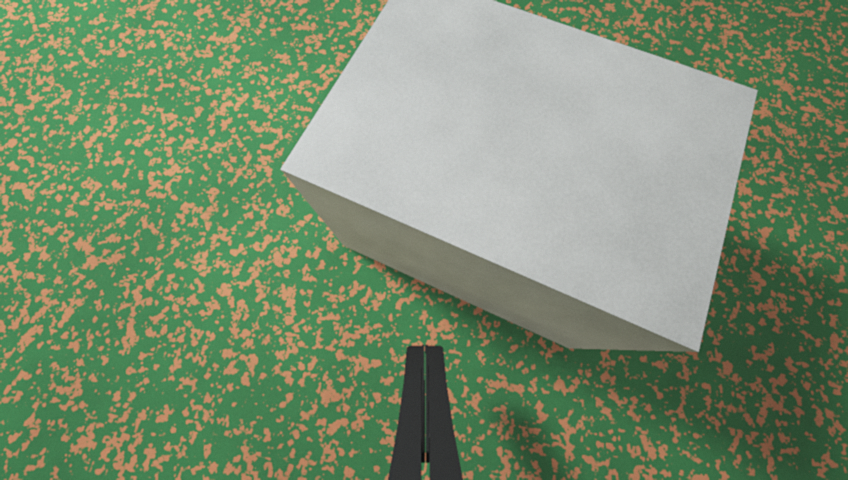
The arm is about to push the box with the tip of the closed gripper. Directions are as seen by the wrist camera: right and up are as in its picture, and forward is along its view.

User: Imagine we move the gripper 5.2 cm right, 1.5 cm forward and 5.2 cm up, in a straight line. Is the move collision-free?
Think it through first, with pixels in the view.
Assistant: Path of the gripper's tip: (424, 349) to (558, 204)
Height above the table: 3.7 cm to 3.7 cm
After 2.5 cm, a finger hits the box at (488, 292).
Answer: No.
